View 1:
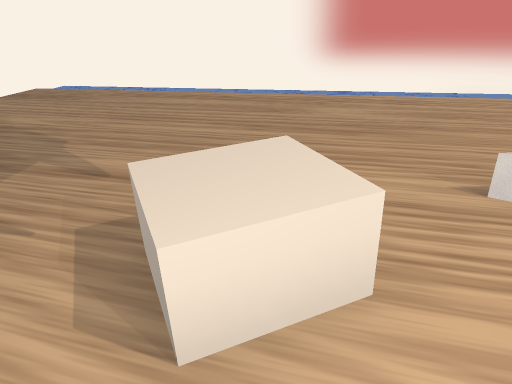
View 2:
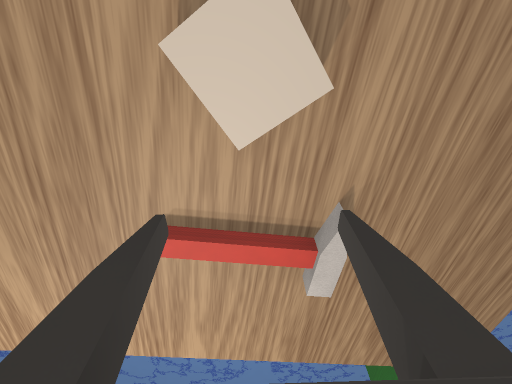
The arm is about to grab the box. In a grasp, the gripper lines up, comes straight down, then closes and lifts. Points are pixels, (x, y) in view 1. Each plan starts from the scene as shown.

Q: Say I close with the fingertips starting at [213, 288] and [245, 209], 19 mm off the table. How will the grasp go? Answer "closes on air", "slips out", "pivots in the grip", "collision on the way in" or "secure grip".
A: collision on the way in

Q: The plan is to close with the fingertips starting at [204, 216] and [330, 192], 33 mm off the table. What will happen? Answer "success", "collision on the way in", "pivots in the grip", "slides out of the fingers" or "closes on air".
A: collision on the way in
